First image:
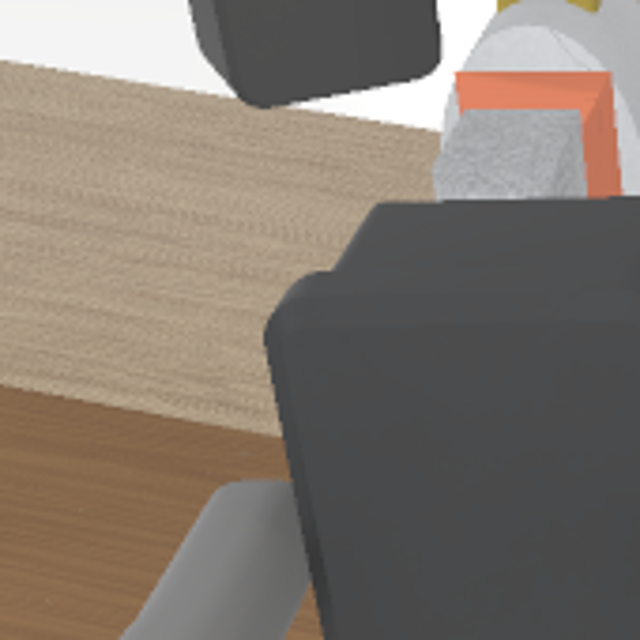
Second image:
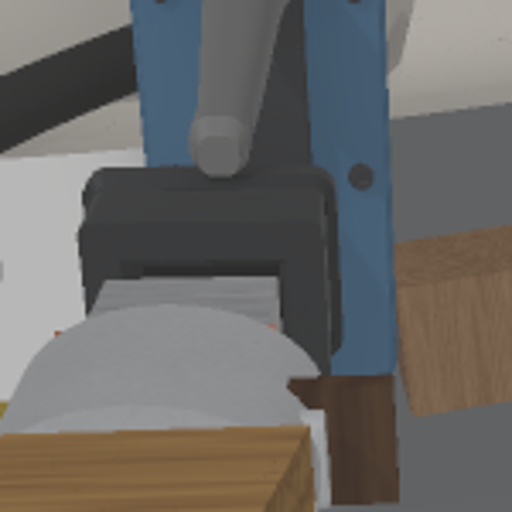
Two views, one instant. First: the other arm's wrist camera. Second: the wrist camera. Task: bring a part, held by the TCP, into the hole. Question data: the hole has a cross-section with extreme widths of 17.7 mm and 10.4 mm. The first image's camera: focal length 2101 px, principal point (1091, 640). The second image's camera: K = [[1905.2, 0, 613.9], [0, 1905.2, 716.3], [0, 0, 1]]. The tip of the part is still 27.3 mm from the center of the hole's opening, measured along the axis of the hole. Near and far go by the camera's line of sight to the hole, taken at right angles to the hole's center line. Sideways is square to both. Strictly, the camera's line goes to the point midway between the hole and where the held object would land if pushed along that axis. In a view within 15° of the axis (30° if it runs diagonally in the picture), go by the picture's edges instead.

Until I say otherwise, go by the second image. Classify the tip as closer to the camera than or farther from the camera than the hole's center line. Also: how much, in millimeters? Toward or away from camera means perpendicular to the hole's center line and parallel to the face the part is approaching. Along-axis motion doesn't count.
Closer, 7.3 mm
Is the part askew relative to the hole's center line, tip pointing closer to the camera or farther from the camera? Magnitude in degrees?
Closer, 1°
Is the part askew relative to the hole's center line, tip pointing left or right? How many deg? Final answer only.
Right, 1°
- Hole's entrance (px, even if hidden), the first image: (544, 388)
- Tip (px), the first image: (501, 279)
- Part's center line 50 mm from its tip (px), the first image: (576, 101)
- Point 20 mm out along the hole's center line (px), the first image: (576, 292)
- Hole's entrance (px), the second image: (207, 310)
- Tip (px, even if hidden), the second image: (198, 318)
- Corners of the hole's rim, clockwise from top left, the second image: (127, 268), (279, 266), (284, 350), (136, 353)
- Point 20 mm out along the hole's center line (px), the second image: (196, 362)
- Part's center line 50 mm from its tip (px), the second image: (145, 501)
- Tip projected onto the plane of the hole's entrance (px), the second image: (213, 250)
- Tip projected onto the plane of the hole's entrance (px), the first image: (446, 408)
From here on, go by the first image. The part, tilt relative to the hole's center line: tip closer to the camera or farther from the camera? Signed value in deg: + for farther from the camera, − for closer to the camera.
+2
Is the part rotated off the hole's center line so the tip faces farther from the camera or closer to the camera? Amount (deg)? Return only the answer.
Farther, 2°
